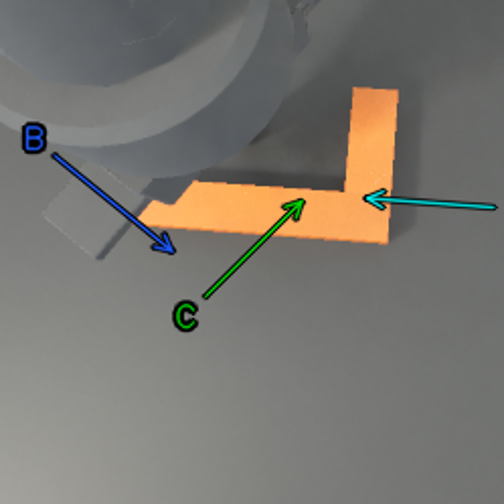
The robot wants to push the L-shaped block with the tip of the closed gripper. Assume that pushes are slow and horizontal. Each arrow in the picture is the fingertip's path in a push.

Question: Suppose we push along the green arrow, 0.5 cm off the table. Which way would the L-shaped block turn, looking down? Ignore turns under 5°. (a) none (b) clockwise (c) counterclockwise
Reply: a
